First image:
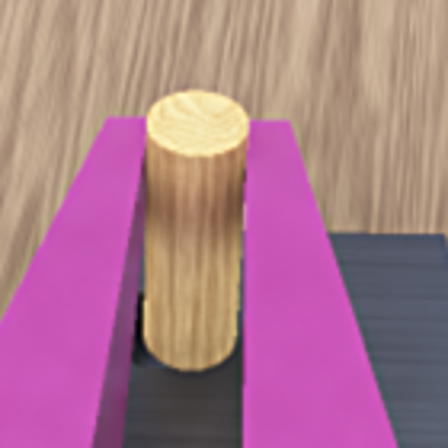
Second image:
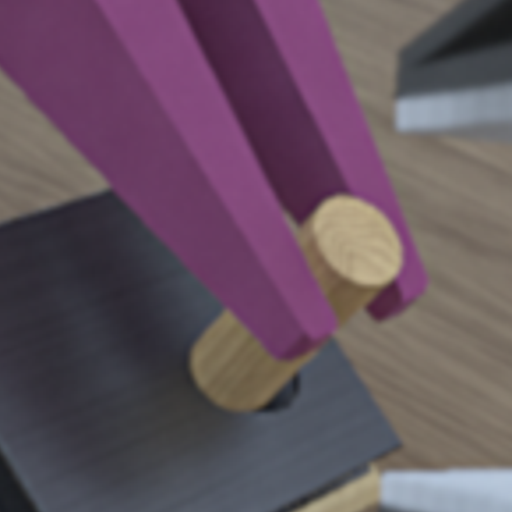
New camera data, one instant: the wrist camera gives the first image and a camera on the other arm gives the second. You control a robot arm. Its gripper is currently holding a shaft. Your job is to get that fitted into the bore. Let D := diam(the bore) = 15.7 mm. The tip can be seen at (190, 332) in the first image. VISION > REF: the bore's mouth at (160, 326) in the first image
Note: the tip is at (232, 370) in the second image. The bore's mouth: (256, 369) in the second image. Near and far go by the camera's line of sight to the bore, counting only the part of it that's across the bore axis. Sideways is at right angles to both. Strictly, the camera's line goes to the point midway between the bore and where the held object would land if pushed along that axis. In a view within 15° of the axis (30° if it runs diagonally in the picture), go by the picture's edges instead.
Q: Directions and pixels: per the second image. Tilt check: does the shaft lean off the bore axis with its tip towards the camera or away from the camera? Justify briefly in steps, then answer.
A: Tip at (232, 370)
30 mm back along its center line: (320, 280)
If it were straight, that would be at (325, 278)
The difference has a component of 4.8 px towards the camera
At about 4.61 px/mm, that's 4.8 / 4.61 = 1.0 mm
Its tail end leans asin(1.0 / 30) = 2° that way, so its tip points away from the camera
Answer: away
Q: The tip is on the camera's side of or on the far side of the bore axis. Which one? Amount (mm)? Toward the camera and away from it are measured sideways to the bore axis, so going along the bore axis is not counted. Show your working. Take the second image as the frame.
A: The second image: tip at (232, 370), bore at (256, 369)
The first image: tip at (190, 332), bore at (160, 326)
Let g be the gap along the axis, d the offset away from the second image's camera, and s the offset downward in the second image
s ≈ -2.7 mm
In the second image it looks -3.0 mm out along the axis: 0.67 g + 0.74 d + 0.01 s = -3.0
In the first image it looks 4.8 mm across the axis (right is positive): -0.98 d - 0.18 s = 4.8
Solving: g = 0.4 mm, d = -4.4 mm
Answer: 4.4 mm to the camera's side
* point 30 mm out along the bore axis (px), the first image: (155, 180)
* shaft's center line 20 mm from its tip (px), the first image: (193, 237)
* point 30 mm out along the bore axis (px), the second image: (350, 278)
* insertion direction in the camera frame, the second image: [-0.54, 0.43, 0.72]
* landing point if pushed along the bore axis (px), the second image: (231, 372)
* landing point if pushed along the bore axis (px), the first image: (190, 333)
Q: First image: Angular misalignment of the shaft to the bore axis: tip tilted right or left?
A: left
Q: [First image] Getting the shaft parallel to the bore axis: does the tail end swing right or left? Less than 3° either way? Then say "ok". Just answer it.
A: ok
